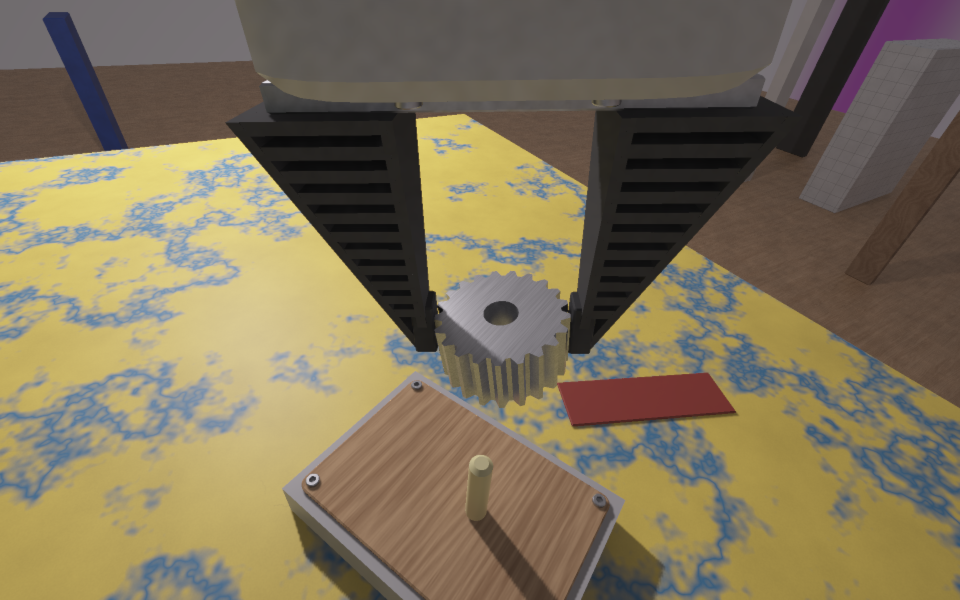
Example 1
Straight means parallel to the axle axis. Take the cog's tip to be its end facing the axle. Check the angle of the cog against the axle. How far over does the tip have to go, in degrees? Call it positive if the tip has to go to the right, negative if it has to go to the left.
-8°

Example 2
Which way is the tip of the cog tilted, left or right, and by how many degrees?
Right, 8 degrees

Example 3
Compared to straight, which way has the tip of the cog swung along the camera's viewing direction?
Away from the camera

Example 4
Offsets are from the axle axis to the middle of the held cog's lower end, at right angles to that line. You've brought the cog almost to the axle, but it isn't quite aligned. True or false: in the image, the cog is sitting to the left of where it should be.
False
